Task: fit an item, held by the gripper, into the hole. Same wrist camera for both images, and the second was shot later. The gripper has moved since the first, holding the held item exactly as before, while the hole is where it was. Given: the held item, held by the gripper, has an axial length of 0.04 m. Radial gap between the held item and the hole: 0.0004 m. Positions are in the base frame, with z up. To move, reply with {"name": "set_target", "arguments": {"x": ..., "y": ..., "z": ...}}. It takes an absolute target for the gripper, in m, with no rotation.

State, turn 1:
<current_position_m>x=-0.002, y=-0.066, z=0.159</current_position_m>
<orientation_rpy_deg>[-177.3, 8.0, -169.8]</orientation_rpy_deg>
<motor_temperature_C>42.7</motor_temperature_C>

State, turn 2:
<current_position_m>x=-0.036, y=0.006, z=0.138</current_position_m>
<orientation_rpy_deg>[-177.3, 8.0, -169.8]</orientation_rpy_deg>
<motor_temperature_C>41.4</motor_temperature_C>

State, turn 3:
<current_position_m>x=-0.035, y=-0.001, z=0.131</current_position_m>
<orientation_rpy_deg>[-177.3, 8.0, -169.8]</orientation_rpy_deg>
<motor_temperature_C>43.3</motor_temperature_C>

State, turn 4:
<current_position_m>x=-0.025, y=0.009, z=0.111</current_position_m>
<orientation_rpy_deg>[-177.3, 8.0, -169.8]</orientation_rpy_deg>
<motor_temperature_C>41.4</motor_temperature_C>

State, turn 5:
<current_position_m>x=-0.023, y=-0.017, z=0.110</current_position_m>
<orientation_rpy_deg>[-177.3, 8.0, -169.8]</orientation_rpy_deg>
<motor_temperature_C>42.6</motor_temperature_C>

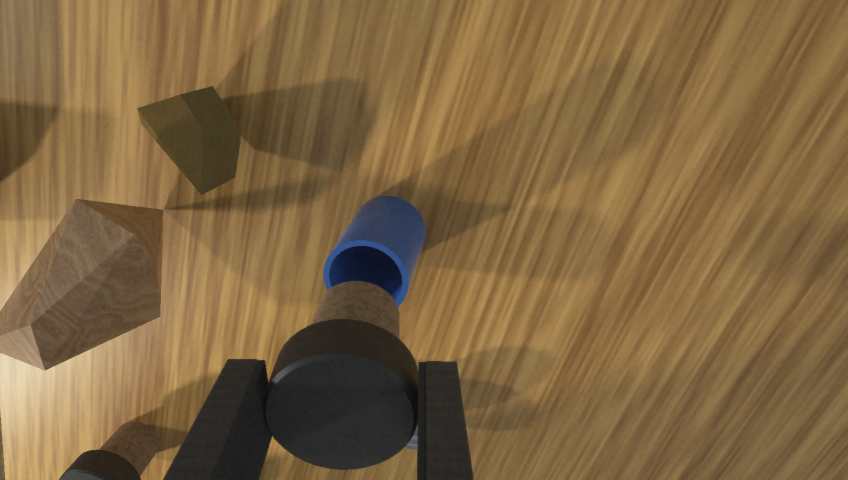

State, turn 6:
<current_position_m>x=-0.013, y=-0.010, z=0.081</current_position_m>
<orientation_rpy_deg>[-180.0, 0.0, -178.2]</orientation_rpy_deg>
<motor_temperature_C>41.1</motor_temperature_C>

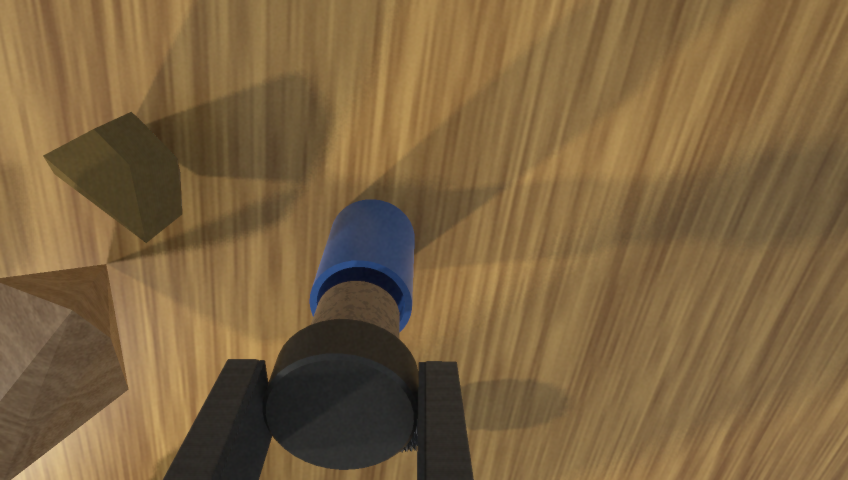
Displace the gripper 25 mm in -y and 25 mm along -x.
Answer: {"name": "set_target", "arguments": {"x": -0.038, "y": -0.035, "z": 0.081}}

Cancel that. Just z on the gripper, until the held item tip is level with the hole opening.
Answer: {"name": "set_target", "arguments": {"x": -0.013, "y": -0.010, "z": 0.075}}
